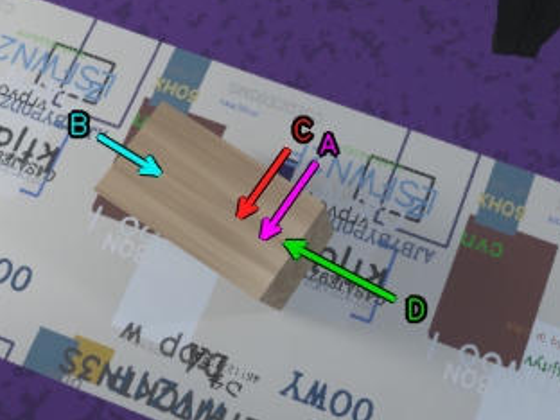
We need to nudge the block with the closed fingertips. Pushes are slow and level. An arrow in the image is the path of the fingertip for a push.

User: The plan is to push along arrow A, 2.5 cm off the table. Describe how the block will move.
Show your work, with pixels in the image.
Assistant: The push goes from [315, 164] to [264, 236].
In the image, it goes mostly down.
The center of mass is at [226, 214].
The push's line passes right of the center of mass.
Pushing down, right of the center of mass, turns it clockwise.
Answer: It slides, and turns clockwise by about 25° (seen from above).
